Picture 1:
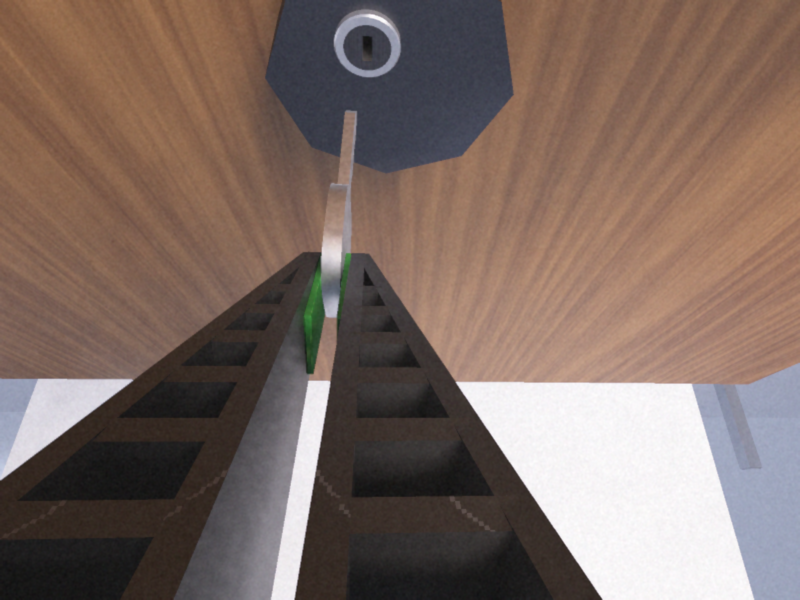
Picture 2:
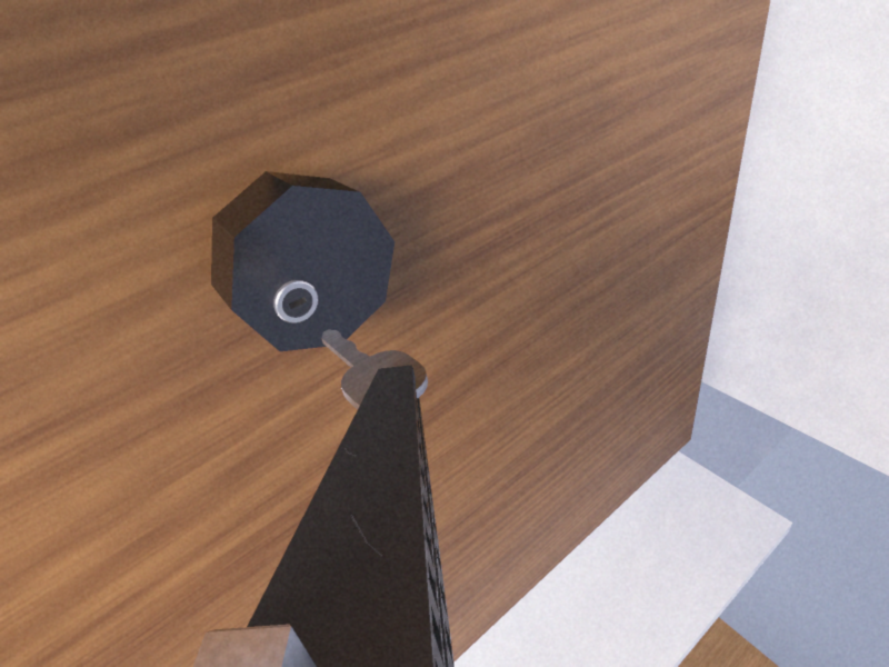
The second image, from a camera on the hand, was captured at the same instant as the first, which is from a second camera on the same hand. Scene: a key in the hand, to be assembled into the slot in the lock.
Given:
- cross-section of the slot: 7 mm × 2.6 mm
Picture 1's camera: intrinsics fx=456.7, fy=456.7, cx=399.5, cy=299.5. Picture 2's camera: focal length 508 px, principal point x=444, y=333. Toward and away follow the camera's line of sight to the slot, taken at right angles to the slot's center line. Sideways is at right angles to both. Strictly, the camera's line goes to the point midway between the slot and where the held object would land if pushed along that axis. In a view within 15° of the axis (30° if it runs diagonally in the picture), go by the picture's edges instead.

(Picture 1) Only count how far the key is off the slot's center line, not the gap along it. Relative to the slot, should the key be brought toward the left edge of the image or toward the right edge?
It should be brought toward the right edge.

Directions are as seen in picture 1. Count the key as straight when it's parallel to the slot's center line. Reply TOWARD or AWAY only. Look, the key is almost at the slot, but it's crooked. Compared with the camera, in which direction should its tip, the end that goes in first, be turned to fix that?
AWAY

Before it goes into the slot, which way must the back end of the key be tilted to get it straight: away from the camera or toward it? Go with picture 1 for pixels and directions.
The back end must be tilted 3° toward the camera.
